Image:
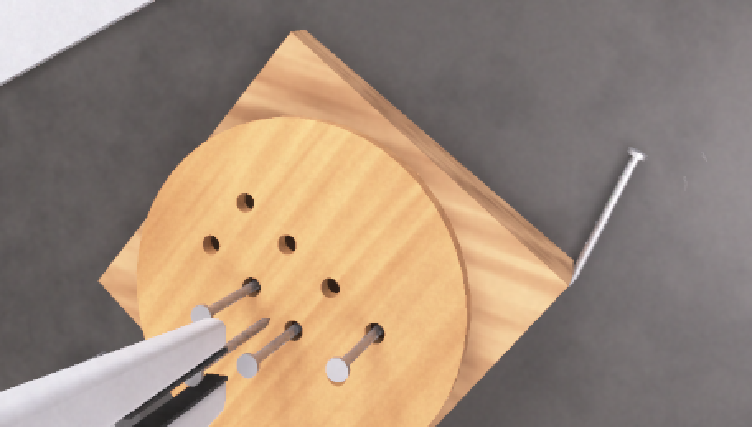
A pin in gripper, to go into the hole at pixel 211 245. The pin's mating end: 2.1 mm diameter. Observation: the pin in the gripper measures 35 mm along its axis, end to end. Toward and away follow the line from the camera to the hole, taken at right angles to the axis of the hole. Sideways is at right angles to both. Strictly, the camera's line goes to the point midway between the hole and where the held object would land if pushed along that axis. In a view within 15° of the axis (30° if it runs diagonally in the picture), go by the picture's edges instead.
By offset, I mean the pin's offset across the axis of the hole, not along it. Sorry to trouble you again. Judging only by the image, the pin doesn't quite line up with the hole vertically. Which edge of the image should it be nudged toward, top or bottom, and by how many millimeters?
Top, 20.3 mm
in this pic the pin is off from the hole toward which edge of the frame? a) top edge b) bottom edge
b
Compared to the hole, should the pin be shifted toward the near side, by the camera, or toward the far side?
Toward the far side, 5.4 mm.
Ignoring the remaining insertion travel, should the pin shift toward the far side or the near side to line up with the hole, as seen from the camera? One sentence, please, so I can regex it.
It should shift toward the far side.
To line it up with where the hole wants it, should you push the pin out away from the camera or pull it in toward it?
Push out
